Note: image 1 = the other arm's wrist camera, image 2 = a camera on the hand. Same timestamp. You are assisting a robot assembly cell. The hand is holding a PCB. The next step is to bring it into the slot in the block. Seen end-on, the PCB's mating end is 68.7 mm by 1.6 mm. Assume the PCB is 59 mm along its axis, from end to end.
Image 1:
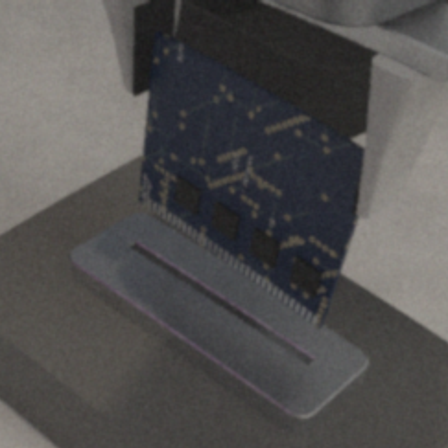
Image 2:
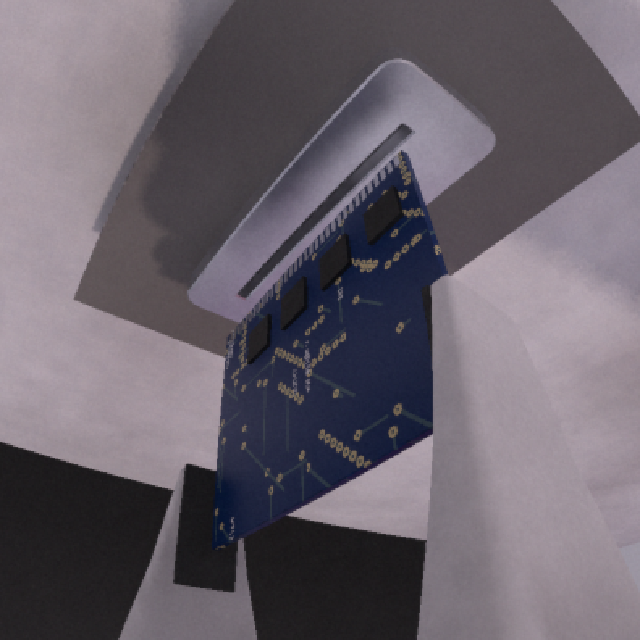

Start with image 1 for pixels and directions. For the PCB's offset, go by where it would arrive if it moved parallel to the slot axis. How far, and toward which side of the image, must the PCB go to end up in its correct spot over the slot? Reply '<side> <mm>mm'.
left 1.4mm
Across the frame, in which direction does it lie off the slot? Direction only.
right
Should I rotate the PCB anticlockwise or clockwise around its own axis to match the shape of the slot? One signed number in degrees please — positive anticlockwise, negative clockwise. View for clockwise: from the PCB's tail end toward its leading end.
0
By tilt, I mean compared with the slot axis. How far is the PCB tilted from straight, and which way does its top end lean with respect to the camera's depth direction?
3 degrees, top end toward the camera
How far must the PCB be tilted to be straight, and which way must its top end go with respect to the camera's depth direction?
3 degrees, top end away from the camera
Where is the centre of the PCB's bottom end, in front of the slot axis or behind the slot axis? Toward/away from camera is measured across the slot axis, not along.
behind
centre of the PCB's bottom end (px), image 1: [225, 260]
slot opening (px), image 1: [216, 298]
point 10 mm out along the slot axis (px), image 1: [219, 272]
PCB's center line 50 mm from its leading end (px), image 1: [254, 116]
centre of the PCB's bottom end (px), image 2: [302, 256]
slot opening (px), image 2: [311, 223]
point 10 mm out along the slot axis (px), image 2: [310, 250]
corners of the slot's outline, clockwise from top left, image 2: [402, 125], [412, 132], [245, 299], [237, 295]
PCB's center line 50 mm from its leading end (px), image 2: [307, 453]
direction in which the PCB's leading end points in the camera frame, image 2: [-0.04, -0.82, 0.57]
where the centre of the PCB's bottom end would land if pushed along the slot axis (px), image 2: [304, 219]
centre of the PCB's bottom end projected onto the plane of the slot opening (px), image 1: [222, 294]
